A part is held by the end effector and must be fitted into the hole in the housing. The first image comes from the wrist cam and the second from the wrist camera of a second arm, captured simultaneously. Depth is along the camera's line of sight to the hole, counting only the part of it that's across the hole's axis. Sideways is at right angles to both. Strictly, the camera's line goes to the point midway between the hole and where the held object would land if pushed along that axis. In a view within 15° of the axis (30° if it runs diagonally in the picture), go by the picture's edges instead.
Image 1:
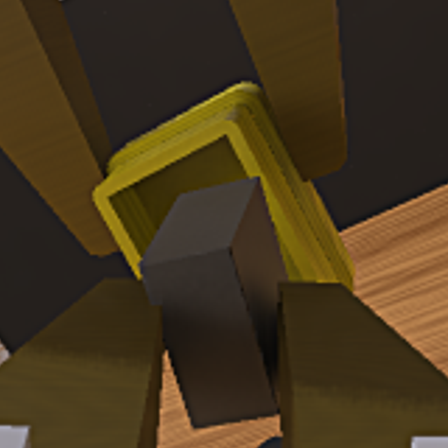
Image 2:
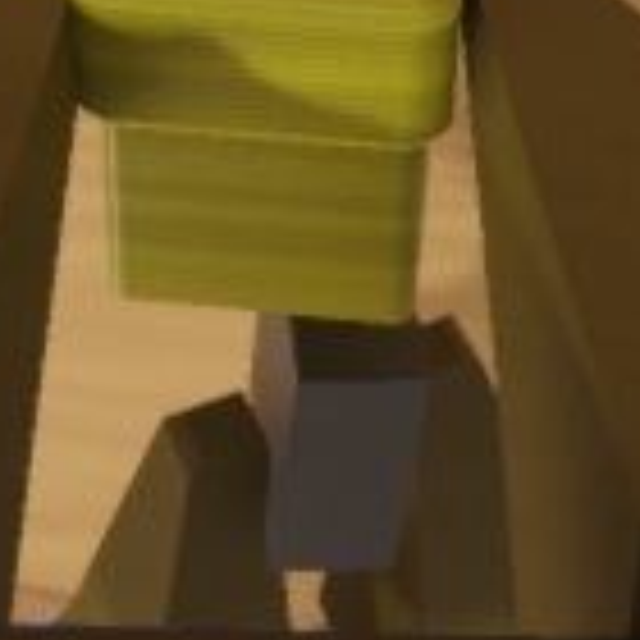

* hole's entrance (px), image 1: (216, 259)
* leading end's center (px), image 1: (241, 260)
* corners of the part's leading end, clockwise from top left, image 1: (179, 193), (259, 175), (302, 324), (225, 339)
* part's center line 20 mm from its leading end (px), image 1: (212, 337)
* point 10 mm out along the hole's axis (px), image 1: (205, 282)
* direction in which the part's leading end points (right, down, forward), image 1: [0.20, -0.41, 0.89]
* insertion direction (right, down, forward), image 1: [0.16, -0.30, 0.94]
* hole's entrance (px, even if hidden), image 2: (285, 175)
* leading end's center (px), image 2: (347, 281)
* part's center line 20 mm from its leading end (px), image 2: (318, 464)
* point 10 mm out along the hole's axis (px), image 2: (283, 287)
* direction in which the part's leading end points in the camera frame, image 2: [0.08, -0.80, -0.60]
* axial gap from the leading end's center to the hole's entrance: 9 mm
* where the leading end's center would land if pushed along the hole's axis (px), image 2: (351, 183)
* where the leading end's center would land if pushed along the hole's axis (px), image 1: (249, 240)

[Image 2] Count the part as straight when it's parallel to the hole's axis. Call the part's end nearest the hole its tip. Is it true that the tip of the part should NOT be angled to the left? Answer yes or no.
no

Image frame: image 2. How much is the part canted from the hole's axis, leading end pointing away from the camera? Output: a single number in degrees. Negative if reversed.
-5

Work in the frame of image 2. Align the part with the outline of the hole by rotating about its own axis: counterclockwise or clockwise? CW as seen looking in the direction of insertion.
counterclockwise

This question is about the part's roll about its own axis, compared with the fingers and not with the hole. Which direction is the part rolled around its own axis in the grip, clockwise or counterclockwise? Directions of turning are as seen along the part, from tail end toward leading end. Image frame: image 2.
counterclockwise

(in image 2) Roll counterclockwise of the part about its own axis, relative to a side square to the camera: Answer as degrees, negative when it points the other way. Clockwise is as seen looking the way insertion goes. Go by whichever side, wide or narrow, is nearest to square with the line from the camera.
-14

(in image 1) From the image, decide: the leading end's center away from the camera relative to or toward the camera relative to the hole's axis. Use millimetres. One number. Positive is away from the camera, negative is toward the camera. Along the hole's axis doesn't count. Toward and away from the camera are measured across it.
-4

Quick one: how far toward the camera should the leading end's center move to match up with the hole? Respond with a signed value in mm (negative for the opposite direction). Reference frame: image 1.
-4
